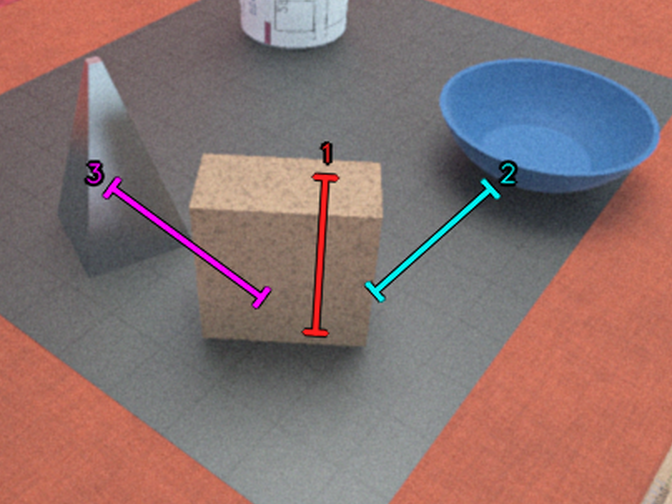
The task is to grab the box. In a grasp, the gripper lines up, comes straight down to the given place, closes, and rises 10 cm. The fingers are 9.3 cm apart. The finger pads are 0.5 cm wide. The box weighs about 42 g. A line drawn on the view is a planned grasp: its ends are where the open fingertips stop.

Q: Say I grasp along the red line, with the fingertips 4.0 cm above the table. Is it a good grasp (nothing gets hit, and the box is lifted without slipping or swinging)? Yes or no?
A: Yes
